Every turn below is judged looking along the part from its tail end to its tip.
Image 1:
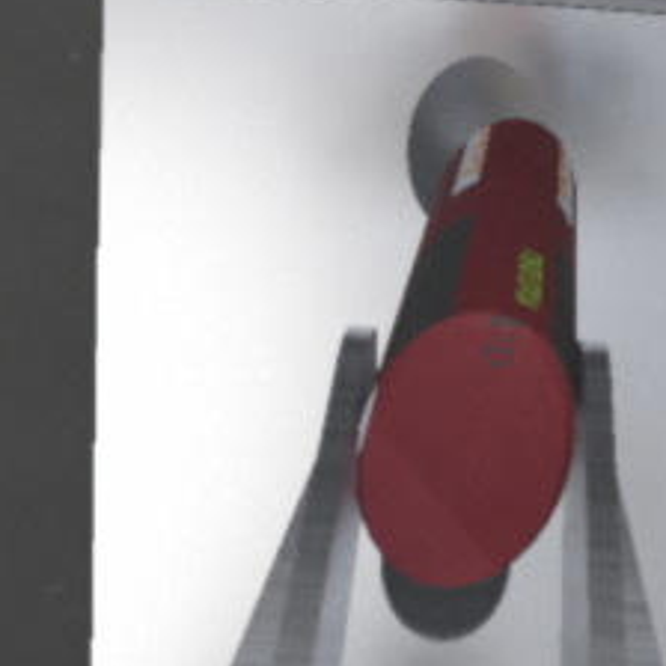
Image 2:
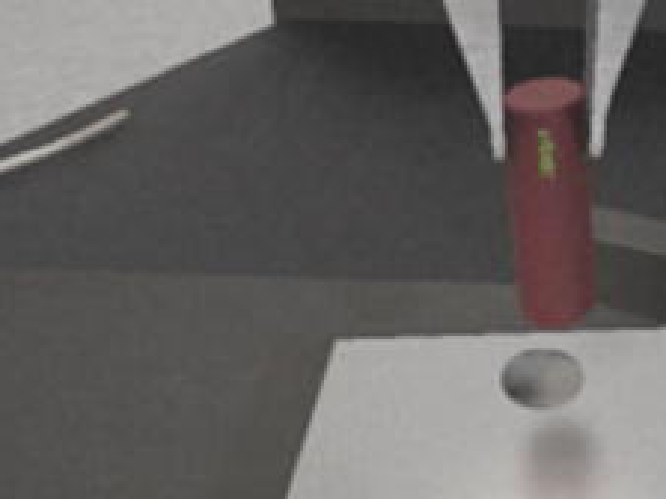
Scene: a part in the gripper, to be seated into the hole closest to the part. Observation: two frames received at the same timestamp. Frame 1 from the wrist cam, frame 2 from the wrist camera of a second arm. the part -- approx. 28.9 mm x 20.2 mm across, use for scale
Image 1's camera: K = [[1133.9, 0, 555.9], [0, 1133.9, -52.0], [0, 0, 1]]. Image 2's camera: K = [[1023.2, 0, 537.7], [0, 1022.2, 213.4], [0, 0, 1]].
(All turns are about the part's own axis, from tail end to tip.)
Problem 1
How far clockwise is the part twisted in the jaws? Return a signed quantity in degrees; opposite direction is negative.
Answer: 10
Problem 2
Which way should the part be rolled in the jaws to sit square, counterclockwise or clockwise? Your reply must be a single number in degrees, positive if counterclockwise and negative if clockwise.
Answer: 10
